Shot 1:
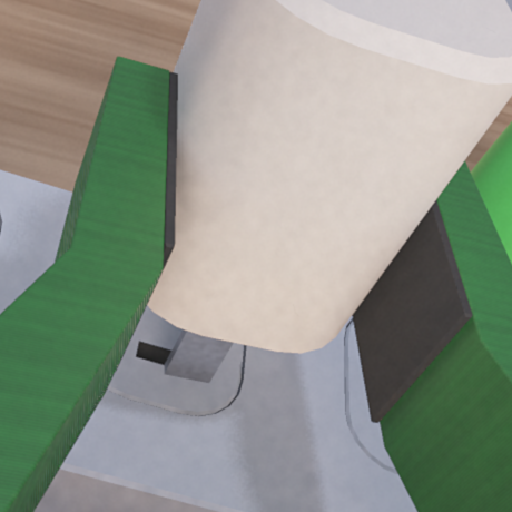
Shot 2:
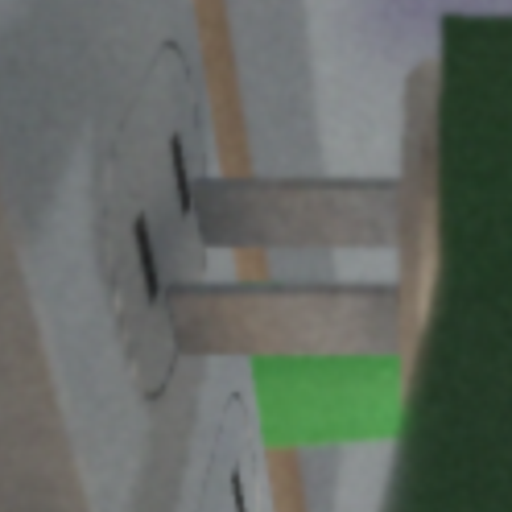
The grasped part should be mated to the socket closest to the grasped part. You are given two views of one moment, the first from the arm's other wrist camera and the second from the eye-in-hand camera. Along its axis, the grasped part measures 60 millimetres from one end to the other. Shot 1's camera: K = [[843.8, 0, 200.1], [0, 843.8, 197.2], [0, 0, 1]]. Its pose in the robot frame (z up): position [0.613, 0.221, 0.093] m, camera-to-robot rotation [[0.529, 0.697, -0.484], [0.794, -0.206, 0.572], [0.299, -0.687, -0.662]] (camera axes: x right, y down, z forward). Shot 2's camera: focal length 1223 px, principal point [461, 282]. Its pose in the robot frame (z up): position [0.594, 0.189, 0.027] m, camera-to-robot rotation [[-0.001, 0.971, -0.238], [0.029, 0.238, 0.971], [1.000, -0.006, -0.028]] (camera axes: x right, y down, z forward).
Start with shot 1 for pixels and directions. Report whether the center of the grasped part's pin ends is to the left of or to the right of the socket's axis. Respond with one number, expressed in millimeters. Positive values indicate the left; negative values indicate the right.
-3.0
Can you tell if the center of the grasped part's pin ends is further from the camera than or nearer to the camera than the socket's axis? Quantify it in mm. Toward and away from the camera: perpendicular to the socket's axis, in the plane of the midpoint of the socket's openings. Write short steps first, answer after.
Shot 1: leading end at [186, 337], socket at [170, 320]
Shot 2: leading end at [184, 263], socket at [164, 214]
Let g be the gap along the axis, d the offset away from shot 1's camera, and s the offset to the right in shot 1
s ≈ 3.0 mm
In shot 1 it looks -1.1 mm out along the axis: 0.64 g + 0.76 d - 0.01 s = -1.1
In shot 2 it looks 1.5 mm out along the axis: 0.96 g + 0.25 d + 0.09 s = 1.5
Solving: g = 2.1 mm, d = -3.2 mm
Answer: Nearer, 3.2 mm
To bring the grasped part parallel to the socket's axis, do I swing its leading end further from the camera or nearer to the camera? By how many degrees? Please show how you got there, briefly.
Leading end at [186, 337]
50 mm back along its center line: [343, 44]
If it were straight, that would be at [331, 46]
The difference has a component of 8.4 px further from the camera
At about 4.89 px/mm, that's 8.4 / 4.89 = 1.7 mm
Its rear end leans asin(1.7 / 50) = 2° that way, so its leading end points nearer to the camera
Answer: Further, 2°
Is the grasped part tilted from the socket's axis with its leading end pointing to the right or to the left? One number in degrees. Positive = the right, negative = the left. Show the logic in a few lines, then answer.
Leading end at [186, 337]
50 mm back along its center line: [343, 44]
If it were straight, that would be at [331, 46]
The difference has a component of 10.6 px to the right
At about 10.02 px/mm, that's 10.6 / 10.02 = 1.1 mm
Its rear end leans asin(1.1 / 50) = 1° that way, so its leading end points to the left
Answer: -1
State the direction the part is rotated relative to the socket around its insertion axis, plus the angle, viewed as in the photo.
counterclockwise, 7°
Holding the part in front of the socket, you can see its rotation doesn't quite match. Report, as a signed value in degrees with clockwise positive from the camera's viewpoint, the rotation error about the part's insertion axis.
-7 degrees
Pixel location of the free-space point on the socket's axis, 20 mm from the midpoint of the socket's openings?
[213, 228]
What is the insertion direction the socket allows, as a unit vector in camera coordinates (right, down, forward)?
[-0.30, 0.69, 0.66]
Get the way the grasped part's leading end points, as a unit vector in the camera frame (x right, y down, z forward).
[-0.33, 0.70, 0.64]
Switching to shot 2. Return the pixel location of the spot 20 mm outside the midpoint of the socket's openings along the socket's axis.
[410, 212]
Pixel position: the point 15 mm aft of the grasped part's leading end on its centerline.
[373, 263]
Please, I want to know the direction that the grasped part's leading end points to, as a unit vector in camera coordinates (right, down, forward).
[-1.00, 0.00, -0.01]
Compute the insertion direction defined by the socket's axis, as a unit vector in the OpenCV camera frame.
[-1.00, 0.01, 0.03]
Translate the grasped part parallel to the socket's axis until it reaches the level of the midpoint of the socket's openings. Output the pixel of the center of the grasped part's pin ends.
[159, 263]
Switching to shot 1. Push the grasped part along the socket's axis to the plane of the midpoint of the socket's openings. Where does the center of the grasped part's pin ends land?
[181, 346]
